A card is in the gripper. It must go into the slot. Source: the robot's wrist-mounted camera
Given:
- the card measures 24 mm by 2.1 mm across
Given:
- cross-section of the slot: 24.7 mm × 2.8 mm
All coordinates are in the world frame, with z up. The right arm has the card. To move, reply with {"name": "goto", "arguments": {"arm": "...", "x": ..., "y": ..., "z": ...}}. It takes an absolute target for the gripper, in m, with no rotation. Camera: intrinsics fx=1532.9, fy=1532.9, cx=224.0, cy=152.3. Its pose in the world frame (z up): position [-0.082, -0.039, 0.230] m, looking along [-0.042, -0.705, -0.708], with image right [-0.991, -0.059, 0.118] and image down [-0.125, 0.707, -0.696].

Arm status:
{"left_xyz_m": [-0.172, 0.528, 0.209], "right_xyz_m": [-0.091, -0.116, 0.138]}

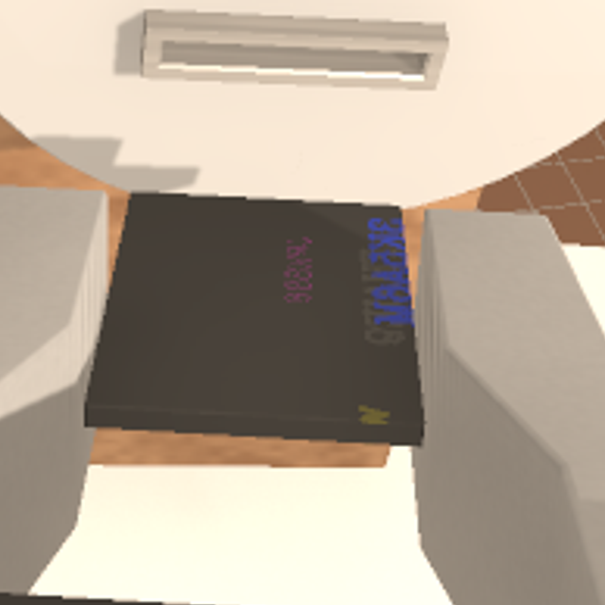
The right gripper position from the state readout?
[-0.091, -0.116, 0.138]
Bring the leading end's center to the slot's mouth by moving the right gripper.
{"name": "goto", "arguments": {"arm": "right", "x": -0.092, "y": -0.129, "z": 0.144}}
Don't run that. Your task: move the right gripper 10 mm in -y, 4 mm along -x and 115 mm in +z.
{"name": "goto", "arguments": {"arm": "right", "x": -0.095, "y": -0.126, "z": 0.253}}
